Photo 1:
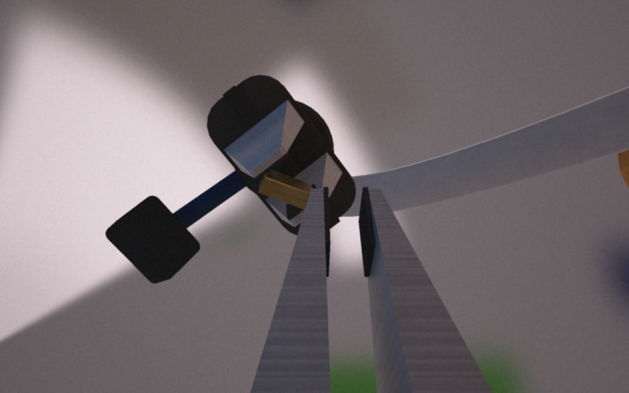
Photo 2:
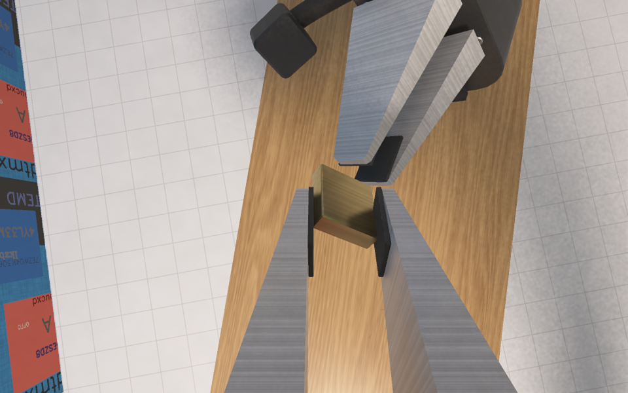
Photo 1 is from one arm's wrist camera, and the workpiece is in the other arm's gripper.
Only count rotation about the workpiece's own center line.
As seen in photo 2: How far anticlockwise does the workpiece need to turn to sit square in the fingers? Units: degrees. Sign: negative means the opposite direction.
+31
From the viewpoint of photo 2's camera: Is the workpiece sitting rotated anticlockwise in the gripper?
No
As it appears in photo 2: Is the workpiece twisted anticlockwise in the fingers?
No
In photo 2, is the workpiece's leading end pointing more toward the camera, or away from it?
Away
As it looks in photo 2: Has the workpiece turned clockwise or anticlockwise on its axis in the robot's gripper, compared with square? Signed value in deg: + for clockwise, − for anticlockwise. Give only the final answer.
+31
